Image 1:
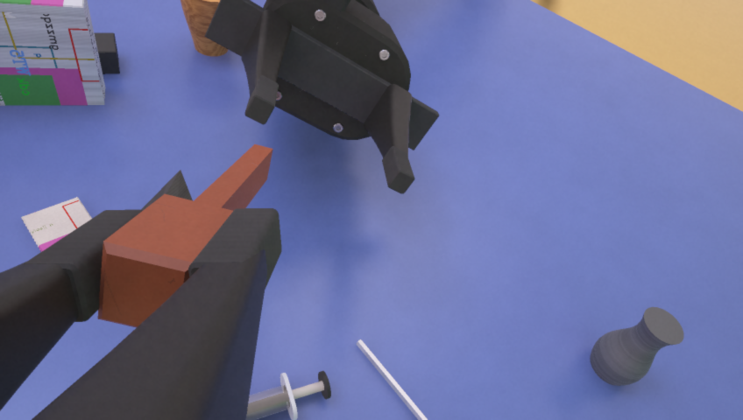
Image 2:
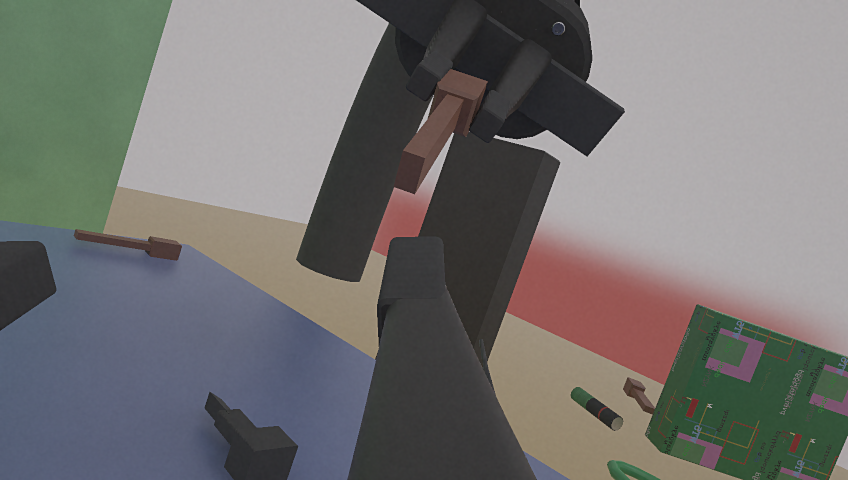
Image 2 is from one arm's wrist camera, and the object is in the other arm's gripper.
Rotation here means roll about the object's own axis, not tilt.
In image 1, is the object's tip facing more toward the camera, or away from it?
away

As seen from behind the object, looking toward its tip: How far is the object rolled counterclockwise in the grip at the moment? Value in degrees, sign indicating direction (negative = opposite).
-16

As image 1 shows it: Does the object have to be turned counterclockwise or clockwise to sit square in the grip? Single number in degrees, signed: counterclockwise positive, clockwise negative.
16
